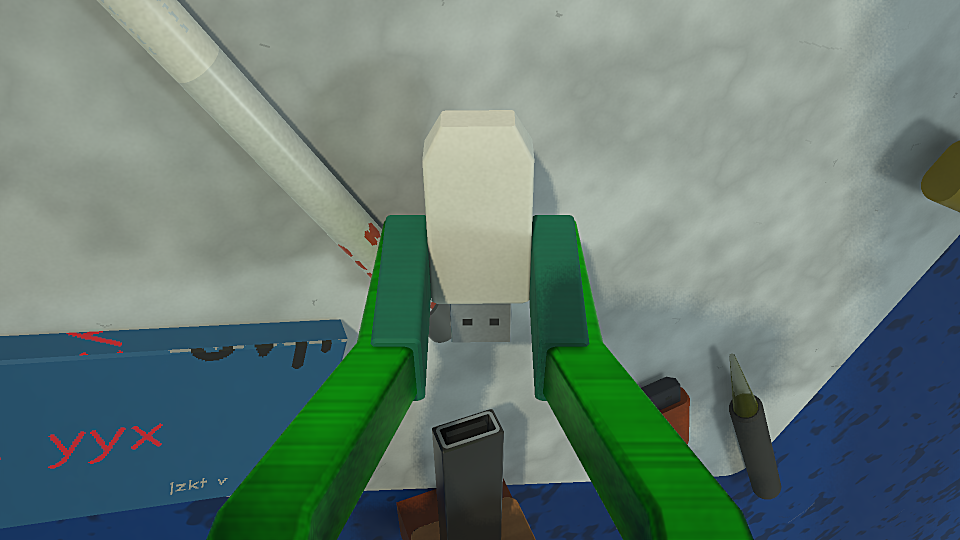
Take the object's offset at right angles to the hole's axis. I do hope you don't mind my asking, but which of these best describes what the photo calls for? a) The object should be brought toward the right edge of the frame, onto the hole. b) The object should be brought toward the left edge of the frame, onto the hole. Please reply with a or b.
b

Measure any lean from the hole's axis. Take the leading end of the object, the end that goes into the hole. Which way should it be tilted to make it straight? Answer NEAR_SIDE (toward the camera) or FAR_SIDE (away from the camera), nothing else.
FAR_SIDE

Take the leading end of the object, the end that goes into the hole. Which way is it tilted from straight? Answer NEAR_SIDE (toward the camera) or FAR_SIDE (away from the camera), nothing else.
NEAR_SIDE

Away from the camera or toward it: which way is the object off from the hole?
away

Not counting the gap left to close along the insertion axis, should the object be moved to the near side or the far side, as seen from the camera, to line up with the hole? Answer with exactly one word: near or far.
near

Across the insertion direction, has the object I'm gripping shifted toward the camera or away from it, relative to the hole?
It has shifted away from the camera.

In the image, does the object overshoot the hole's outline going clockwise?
Yes.
